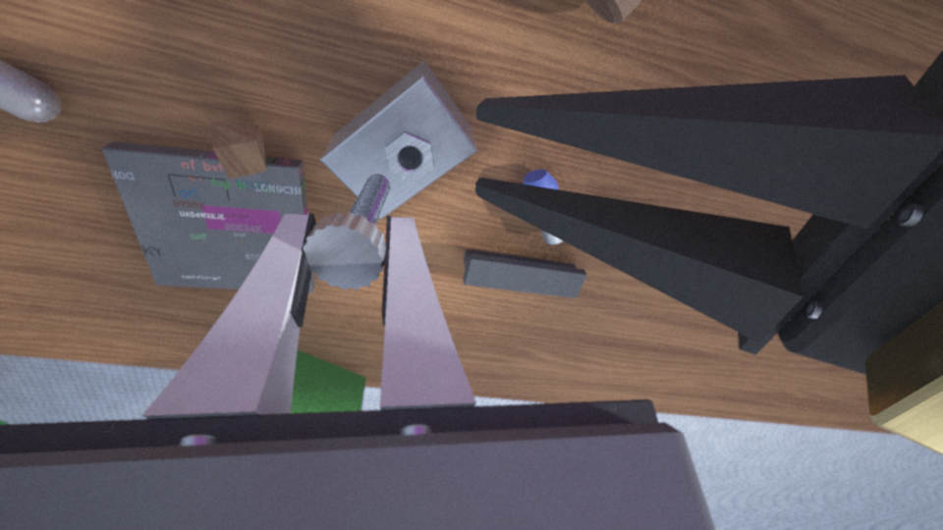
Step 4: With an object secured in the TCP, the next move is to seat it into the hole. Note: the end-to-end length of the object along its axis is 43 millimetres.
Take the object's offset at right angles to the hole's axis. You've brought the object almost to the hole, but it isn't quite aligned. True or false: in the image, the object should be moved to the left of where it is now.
False
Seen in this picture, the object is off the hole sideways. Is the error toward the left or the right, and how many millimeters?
Toward the left, 9.3 mm
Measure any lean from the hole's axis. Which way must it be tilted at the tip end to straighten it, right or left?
left
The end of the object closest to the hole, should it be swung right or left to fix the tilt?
It should be swung left.
